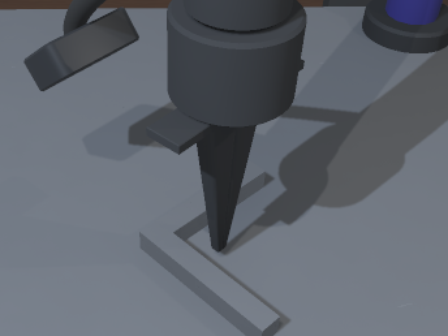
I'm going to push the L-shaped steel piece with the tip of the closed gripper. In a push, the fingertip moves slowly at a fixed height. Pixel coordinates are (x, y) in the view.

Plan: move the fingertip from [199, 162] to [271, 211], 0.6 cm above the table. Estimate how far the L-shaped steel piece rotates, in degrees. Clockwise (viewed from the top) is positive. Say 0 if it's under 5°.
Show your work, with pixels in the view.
In the view, it goes mostly right.
The center of mass is at [209, 242].
The push's line passes above the center of mass.
Pushing right, above the center of mass, turns it clockwise.
Answer: 28
